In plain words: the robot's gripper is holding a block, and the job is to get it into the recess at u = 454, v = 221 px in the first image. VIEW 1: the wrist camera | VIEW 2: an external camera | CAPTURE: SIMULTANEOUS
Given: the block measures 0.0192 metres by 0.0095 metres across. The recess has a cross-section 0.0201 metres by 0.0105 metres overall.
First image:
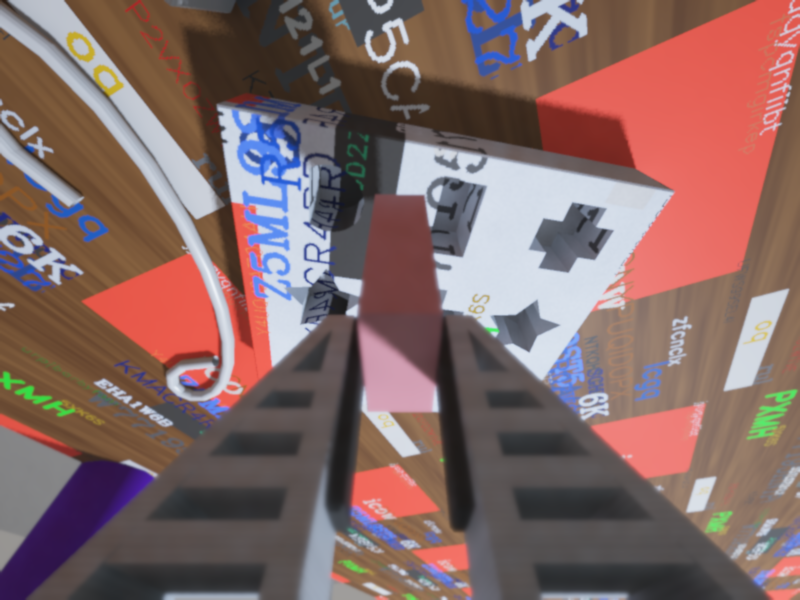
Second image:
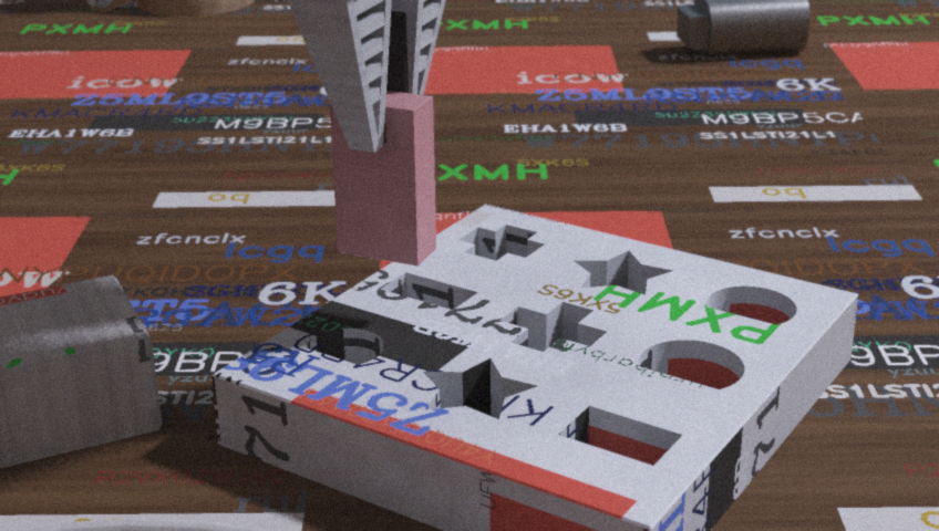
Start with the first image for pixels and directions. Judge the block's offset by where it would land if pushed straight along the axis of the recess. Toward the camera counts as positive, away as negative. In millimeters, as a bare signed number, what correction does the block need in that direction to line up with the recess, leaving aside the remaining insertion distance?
-6

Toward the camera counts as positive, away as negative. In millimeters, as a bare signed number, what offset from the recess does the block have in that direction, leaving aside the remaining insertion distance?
6

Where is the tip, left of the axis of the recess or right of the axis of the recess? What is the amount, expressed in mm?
13 mm left

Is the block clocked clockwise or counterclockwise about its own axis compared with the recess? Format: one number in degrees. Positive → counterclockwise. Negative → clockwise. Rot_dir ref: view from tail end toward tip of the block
10
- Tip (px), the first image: (400, 239)
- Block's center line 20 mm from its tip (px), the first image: (400, 298)
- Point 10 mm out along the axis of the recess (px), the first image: (460, 240)
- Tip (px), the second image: (387, 250)
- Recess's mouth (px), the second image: (428, 290)
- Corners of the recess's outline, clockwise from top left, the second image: (379, 289), (406, 272), (478, 292), (452, 310)
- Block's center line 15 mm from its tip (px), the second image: (384, 186)
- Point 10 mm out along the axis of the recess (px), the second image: (427, 251)
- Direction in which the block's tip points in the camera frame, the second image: [0.01, 0.90, 0.43]
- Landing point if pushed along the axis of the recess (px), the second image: (389, 314)
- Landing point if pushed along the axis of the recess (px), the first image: (400, 208)

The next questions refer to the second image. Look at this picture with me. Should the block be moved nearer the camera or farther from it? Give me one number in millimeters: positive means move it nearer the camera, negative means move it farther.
-11 mm

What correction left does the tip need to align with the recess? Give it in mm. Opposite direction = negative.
-9

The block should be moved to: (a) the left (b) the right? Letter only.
b
